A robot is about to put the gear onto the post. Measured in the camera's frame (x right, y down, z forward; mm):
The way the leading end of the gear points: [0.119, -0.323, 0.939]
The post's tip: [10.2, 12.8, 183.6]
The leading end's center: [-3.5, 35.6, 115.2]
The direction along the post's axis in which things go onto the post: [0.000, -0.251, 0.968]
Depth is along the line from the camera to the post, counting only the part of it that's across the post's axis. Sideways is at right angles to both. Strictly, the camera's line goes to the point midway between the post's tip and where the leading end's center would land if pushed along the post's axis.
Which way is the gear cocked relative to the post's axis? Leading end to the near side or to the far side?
near side
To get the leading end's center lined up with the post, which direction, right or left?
right
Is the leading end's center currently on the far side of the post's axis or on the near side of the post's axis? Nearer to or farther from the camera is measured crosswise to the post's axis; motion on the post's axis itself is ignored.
far side
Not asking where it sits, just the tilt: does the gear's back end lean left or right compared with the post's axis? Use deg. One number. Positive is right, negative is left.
-7
